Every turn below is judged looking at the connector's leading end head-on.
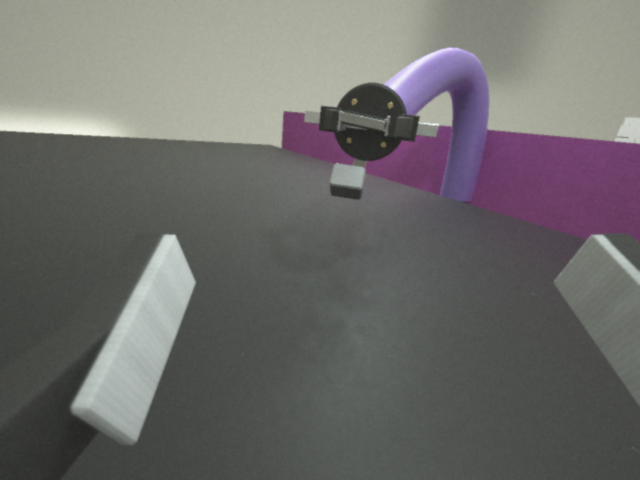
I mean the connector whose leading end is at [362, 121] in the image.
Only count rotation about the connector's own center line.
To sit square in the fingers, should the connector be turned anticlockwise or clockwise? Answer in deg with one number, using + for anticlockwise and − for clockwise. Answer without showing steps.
6

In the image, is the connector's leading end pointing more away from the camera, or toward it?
Toward
